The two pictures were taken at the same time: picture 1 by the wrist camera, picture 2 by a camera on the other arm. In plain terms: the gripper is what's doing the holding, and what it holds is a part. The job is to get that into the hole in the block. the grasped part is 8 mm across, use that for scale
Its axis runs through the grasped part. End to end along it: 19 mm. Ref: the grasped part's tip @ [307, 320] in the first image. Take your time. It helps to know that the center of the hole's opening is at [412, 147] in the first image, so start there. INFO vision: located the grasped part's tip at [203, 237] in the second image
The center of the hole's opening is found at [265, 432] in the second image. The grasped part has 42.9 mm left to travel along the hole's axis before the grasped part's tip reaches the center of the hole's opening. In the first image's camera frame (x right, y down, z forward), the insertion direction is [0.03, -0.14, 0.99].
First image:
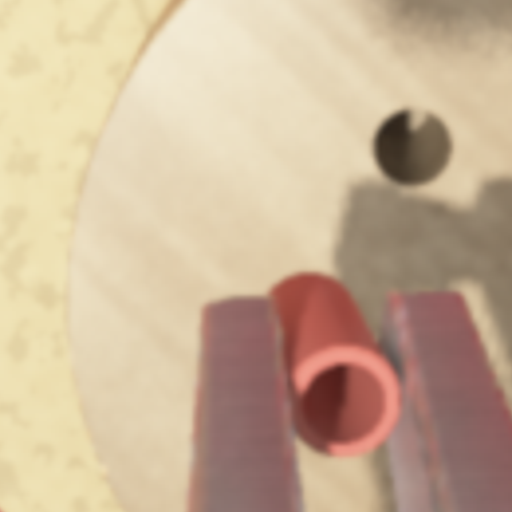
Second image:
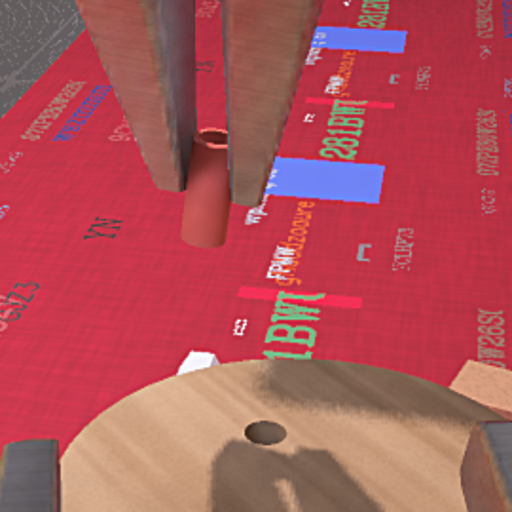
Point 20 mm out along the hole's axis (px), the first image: [429, 190]
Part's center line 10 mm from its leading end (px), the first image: [325, 360]
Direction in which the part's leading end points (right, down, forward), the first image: [-0.08, -0.15, 0.99]
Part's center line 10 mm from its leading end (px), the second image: [210, 186]
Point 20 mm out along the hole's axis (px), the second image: [268, 342]
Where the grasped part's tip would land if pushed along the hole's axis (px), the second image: [201, 440]
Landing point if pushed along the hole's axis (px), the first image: [300, 198]
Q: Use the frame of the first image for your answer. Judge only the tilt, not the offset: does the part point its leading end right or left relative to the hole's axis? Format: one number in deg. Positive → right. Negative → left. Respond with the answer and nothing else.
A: -6
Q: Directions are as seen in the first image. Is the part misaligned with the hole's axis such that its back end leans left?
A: No
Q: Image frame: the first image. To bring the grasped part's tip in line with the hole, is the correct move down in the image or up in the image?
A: Up
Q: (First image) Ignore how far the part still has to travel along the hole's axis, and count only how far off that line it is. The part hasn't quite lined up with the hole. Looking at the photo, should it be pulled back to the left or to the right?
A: It should be pulled back to the right.
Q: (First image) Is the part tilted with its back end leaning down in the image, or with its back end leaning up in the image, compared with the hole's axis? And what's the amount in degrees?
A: 0 degrees
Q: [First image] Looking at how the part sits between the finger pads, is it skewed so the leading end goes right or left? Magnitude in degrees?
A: 0 degrees
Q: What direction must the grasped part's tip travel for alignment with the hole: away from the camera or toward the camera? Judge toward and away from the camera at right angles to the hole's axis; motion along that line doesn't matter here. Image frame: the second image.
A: Away
